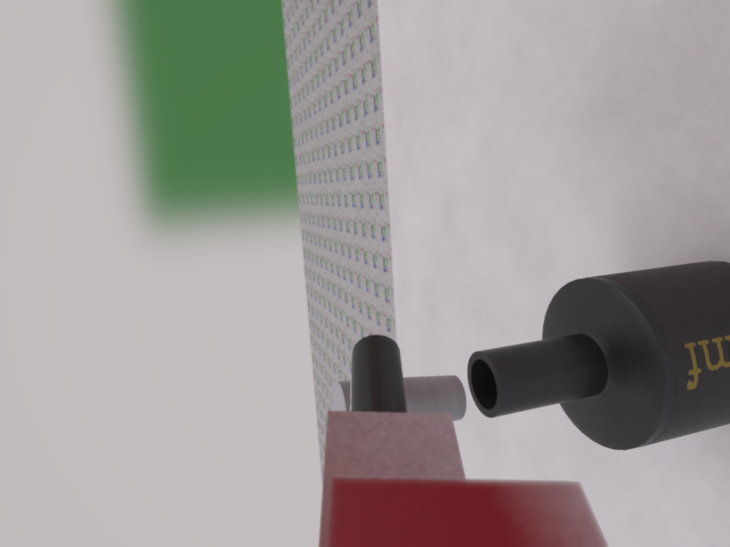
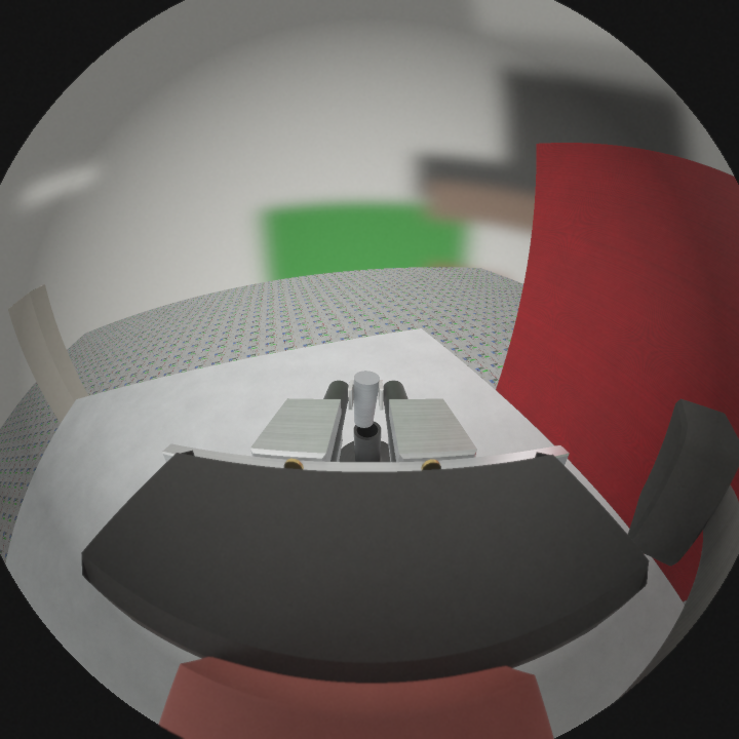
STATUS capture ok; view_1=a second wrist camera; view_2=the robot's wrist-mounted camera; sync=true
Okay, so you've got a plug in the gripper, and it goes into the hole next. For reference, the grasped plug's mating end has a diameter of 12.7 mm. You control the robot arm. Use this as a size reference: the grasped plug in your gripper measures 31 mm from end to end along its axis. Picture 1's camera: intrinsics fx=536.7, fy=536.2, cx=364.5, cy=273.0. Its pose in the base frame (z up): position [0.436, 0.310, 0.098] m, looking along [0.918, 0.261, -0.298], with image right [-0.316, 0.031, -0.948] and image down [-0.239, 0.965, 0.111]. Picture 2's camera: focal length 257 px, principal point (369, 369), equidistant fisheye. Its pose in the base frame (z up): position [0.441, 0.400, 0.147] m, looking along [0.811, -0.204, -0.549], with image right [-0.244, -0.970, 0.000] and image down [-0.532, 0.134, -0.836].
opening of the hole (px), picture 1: (483, 384)
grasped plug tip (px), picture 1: (456, 397)
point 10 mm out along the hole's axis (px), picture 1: (448, 391)
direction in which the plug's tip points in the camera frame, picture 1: [0.95, -0.03, 0.30]
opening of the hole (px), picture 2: (367, 429)
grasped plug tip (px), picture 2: (363, 421)
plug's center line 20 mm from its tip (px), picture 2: (365, 394)
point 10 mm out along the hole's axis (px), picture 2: (367, 418)
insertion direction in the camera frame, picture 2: [0.00, 0.84, 0.55]
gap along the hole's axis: 8 mm
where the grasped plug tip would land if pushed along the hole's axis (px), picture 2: (363, 430)
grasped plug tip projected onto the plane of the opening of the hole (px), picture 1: (483, 391)

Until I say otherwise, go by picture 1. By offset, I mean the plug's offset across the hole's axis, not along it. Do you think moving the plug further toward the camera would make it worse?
No

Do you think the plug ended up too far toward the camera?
No

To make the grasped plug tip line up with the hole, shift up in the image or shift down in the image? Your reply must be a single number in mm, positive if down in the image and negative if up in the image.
-2

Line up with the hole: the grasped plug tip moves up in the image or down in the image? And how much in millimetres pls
2 mm up

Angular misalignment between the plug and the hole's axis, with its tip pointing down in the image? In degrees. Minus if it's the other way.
+4

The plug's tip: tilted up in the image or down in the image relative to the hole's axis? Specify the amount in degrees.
4 degrees down

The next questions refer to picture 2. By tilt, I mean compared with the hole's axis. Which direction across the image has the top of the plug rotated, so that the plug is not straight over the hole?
Right

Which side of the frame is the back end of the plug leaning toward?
Right
